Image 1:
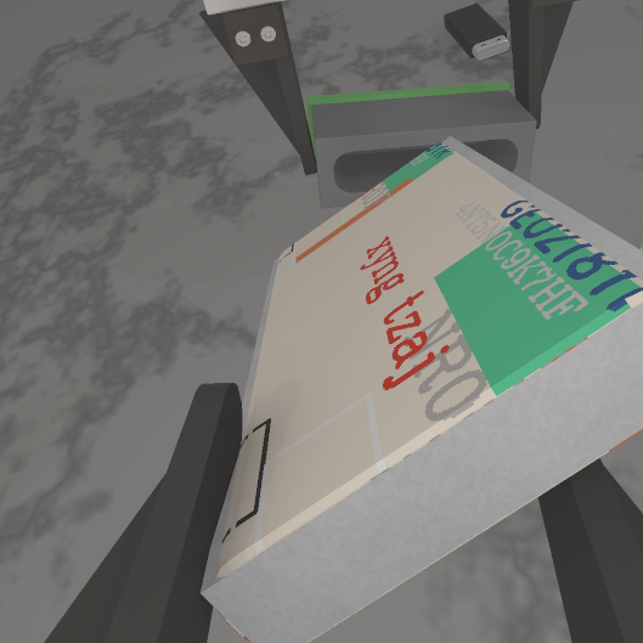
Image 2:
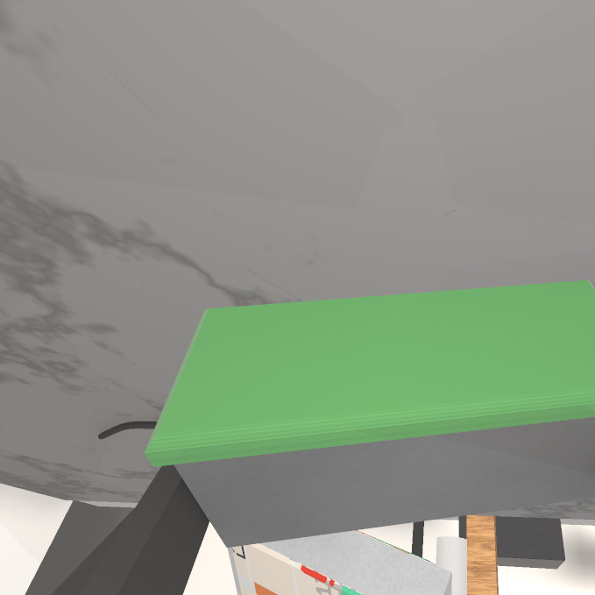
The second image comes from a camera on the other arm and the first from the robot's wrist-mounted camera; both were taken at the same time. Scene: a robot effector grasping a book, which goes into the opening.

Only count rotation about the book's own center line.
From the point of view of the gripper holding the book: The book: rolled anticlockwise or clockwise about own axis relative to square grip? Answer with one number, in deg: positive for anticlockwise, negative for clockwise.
33
